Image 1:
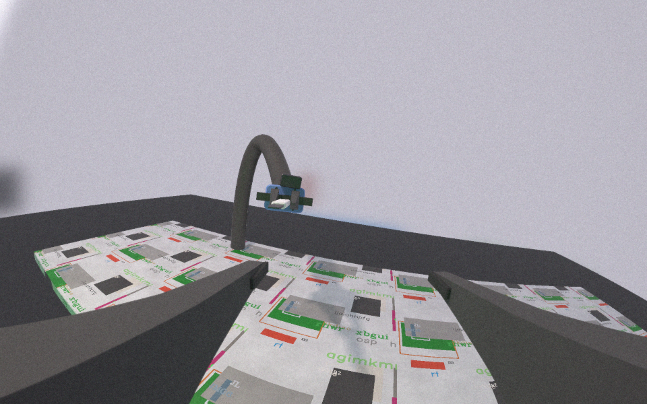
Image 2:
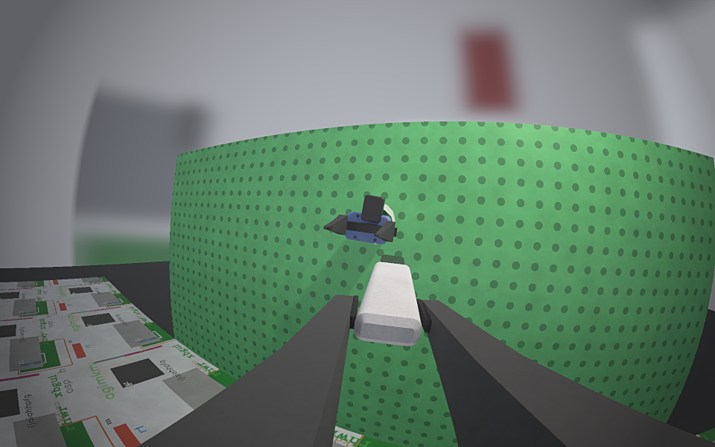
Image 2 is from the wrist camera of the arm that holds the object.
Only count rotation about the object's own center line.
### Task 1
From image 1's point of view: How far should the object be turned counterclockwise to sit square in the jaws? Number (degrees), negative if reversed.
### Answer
-2
